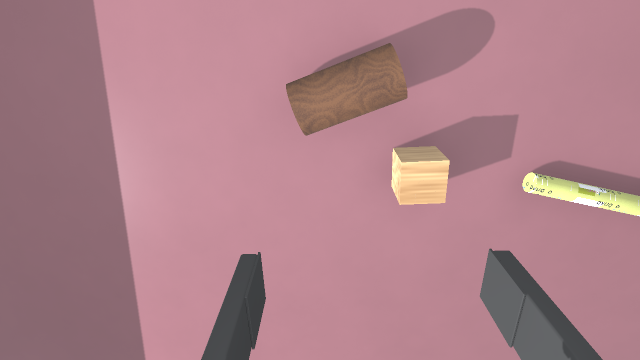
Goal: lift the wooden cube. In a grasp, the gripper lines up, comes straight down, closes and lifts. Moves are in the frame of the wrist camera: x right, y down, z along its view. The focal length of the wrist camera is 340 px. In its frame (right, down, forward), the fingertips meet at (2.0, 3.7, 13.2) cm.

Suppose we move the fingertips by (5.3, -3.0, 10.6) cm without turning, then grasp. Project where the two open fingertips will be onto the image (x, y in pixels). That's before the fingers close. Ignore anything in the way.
(364, 190) and (486, 188)

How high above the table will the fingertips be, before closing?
4.2 cm

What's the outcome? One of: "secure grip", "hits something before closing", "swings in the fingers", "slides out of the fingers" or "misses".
misses
